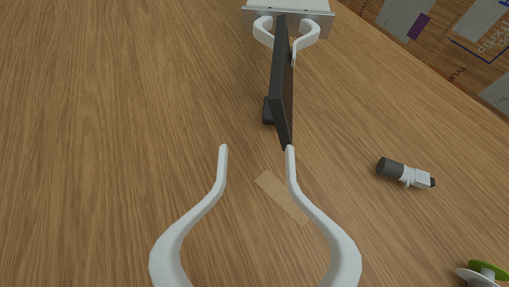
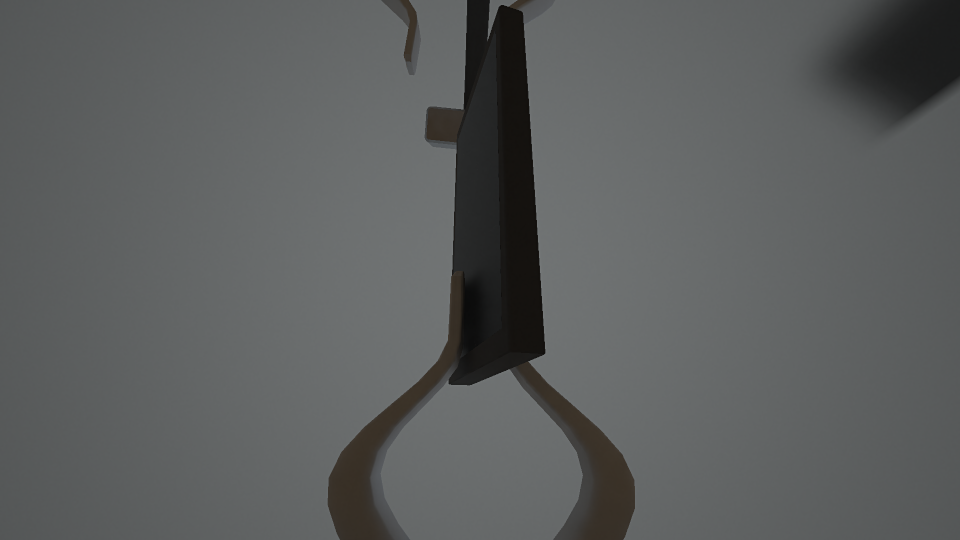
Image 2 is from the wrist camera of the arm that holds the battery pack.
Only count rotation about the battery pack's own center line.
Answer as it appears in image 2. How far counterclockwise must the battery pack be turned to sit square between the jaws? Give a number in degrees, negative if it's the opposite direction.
+16.8
